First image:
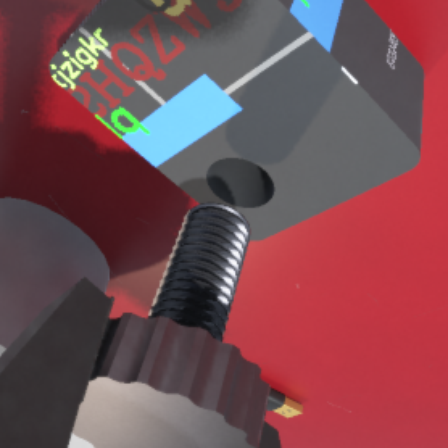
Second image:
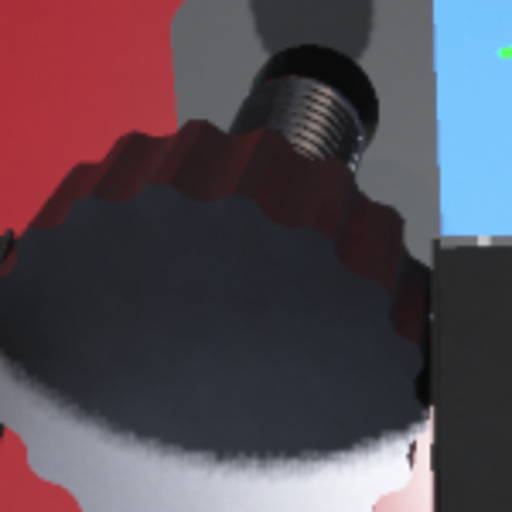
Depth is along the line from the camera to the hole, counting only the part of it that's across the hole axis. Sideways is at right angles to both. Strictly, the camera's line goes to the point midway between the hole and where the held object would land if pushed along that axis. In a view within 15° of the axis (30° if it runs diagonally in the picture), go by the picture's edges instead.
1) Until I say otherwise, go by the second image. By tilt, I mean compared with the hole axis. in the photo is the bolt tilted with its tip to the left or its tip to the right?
left
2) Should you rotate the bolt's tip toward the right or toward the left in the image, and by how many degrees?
Toward the right, 4.1°
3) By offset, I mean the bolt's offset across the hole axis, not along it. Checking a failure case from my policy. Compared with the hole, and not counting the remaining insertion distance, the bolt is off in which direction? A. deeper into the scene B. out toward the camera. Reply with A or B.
B
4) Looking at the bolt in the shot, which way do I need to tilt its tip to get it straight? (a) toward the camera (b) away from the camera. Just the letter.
b
